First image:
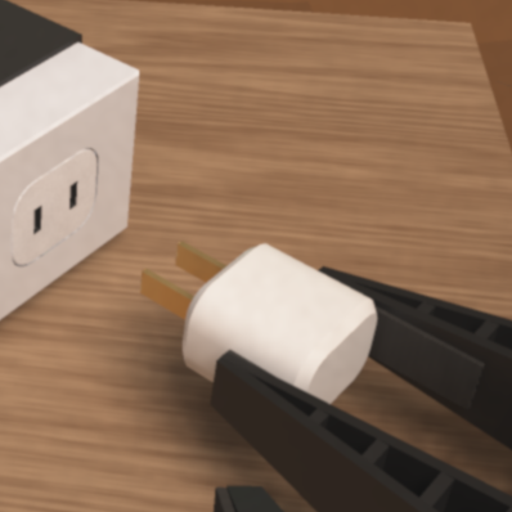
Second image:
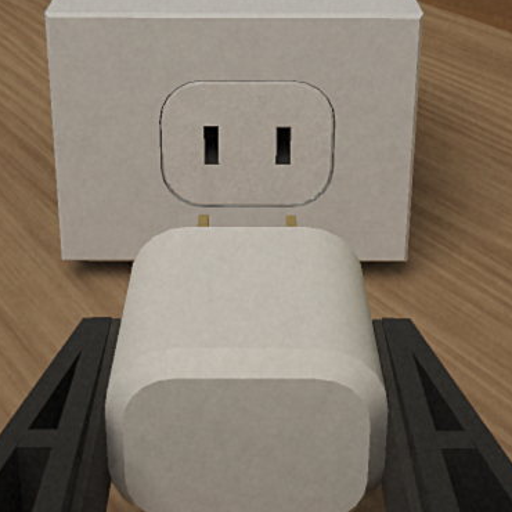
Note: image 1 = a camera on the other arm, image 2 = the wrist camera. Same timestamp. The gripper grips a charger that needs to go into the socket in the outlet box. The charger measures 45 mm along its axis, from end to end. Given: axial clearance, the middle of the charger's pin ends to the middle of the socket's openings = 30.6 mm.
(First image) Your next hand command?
It's lined up and straight, so guide it straight in.
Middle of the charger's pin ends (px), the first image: [159, 266]
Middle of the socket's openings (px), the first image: [55, 207]
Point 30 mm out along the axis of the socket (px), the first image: [157, 266]
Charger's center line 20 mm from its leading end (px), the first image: [235, 309]
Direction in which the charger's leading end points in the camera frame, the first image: [-0.70, -0.41, 0.59]
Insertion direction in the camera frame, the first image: [-0.70, -0.40, 0.59]
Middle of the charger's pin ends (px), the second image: [247, 232]
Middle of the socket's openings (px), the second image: [247, 145]
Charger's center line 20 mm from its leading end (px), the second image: [246, 312]
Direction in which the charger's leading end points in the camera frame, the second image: [0.00, -0.34, 0.94]
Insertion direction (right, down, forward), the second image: [0.00, -0.34, 0.94]
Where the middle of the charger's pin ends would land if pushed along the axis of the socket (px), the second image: [247, 143]
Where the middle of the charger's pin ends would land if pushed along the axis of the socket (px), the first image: [55, 206]
